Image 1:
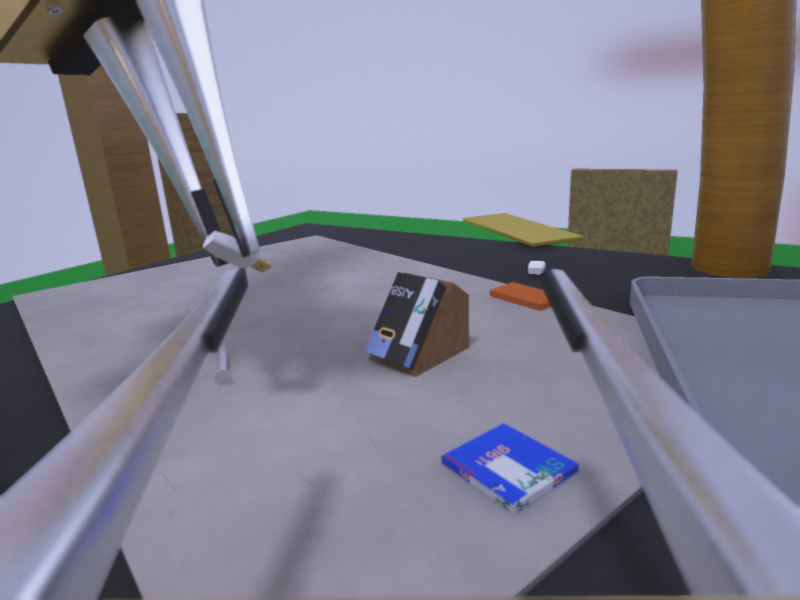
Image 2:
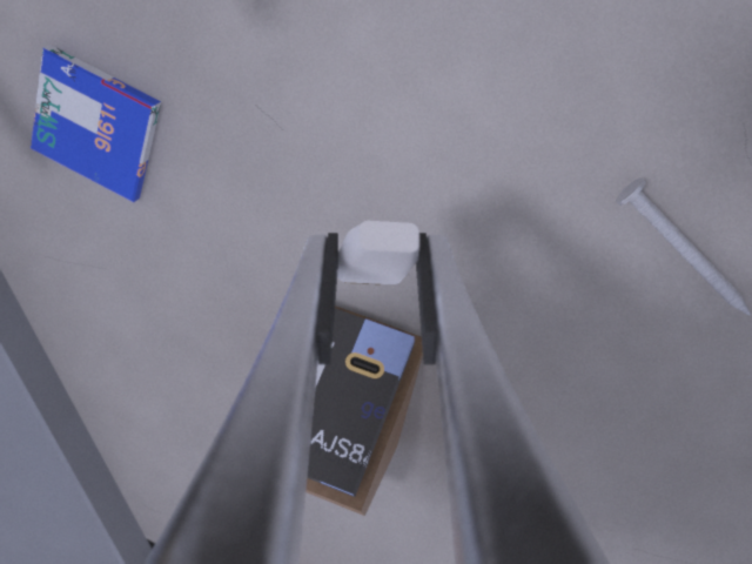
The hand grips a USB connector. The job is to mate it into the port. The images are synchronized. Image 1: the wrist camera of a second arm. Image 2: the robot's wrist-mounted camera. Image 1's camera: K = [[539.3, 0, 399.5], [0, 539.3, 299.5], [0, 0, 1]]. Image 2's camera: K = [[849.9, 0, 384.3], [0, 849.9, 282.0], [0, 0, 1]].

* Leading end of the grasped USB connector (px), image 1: [267, 268]
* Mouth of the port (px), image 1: [386, 333]
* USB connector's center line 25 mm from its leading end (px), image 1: [209, 239]
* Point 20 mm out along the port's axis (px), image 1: [361, 319]
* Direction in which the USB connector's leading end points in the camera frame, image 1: [0.74, 0.40, 0.55]
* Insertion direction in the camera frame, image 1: [0.57, 0.37, 0.73]
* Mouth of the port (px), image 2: [365, 365]
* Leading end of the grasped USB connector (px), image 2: [362, 277]
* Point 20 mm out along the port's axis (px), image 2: [359, 345]
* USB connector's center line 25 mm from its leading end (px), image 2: [389, 236]
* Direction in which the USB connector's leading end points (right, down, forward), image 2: [-0.19, 0.25, 0.95]
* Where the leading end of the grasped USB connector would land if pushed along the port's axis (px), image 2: [382, 374]
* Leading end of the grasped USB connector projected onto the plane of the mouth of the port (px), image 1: [380, 329]
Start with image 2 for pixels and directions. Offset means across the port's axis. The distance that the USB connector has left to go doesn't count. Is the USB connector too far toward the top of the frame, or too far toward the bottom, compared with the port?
Too far toward the bottom
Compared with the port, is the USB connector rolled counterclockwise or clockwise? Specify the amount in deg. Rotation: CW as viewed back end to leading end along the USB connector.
Counterclockwise, 22°
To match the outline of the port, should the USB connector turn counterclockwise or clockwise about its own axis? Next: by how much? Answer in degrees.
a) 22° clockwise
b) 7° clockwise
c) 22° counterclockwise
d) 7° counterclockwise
a
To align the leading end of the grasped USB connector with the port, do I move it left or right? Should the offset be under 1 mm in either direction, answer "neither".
Left
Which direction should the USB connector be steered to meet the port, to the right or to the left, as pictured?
It should be steered to the left.
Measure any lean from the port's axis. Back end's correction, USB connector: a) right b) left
b
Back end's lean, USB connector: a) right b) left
a
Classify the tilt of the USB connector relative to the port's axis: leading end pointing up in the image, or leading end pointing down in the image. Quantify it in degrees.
Up, 5°
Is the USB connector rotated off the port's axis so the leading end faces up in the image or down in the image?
Up
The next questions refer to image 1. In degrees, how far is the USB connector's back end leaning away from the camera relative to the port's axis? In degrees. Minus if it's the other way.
14
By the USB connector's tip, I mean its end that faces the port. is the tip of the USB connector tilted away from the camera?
no
